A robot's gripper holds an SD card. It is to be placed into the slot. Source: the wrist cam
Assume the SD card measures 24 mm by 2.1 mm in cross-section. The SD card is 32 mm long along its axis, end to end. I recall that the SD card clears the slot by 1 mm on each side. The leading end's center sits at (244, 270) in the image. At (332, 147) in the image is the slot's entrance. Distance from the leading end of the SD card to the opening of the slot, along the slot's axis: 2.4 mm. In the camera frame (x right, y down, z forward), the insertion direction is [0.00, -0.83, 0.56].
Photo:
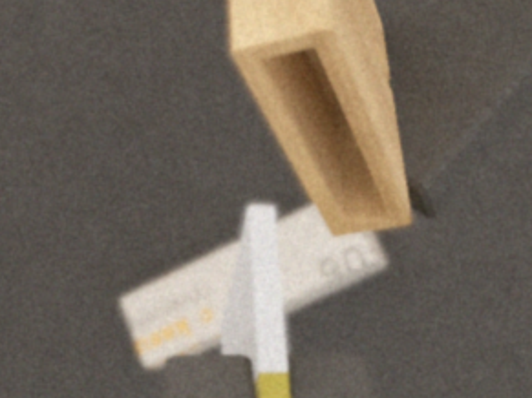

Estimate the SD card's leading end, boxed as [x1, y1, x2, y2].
[220, 204, 274, 324]
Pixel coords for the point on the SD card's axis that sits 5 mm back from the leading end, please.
(247, 322)
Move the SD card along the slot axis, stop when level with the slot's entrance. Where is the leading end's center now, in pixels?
(243, 246)
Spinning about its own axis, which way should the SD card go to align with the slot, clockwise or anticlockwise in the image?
It should go anticlockwise.
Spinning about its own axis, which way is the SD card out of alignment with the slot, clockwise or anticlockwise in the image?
It's out clockwise.
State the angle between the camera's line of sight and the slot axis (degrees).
57
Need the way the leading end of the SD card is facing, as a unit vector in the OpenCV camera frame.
[-0.01, -0.83, 0.55]
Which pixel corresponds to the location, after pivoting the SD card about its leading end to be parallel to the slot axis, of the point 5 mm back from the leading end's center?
(247, 321)
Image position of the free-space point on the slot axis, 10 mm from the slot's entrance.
(344, 261)
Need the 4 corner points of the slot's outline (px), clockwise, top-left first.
(259, 59), (315, 46), (391, 218), (345, 226)
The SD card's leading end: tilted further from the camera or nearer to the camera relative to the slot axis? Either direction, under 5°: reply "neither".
neither
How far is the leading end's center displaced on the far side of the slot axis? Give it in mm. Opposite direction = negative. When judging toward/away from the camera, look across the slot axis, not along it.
15.5
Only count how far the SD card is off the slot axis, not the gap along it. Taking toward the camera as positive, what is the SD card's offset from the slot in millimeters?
-15.5 mm
